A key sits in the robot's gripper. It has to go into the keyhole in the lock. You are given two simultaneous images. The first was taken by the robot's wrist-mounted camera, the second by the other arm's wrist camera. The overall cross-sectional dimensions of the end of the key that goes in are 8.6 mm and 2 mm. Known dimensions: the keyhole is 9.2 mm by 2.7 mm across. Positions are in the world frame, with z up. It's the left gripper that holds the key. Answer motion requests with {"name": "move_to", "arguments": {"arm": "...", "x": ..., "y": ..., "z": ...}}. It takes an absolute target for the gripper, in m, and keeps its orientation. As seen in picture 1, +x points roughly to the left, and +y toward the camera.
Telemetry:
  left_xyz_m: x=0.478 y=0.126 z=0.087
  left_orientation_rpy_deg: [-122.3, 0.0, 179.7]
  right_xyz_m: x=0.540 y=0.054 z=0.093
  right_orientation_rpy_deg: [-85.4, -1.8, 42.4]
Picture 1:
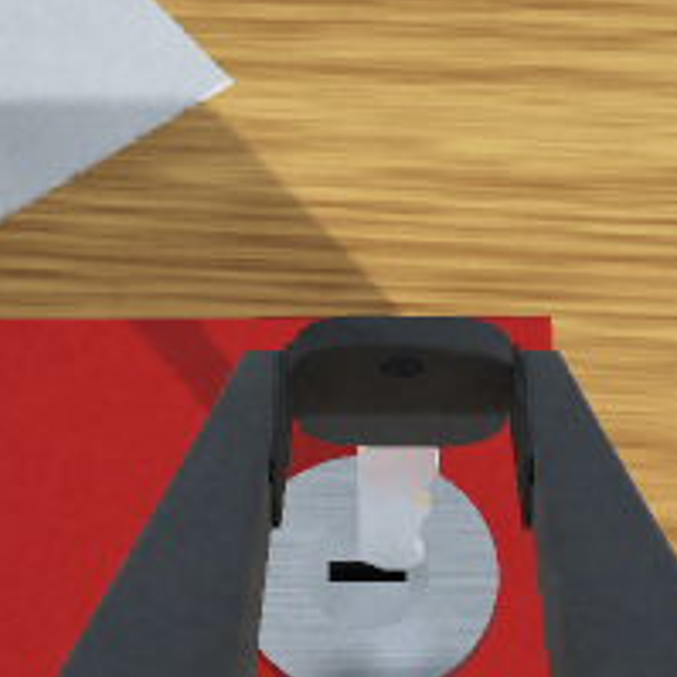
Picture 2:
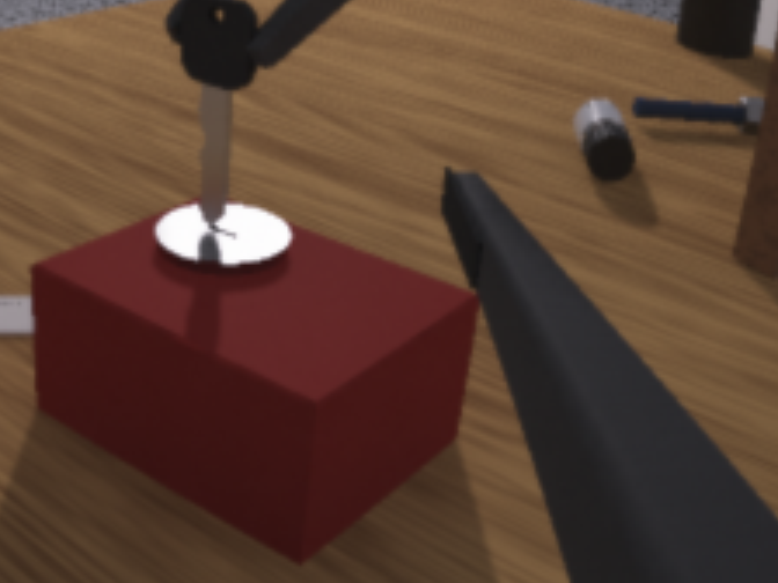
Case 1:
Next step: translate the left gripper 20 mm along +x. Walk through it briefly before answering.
Now at x=0.478 y=0.126 z=0.087
Move by x=0.020 y=0.000 z=0.000
x: 0.478 + 0.020 = 0.498
y: 0.126 + 0.000 = 0.126
z: 0.087 + 0.000 = 0.087
So: {"name": "move_to", "arguments": {"arm": "left", "x": 0.498, "y": 0.126, "z": 0.087}}
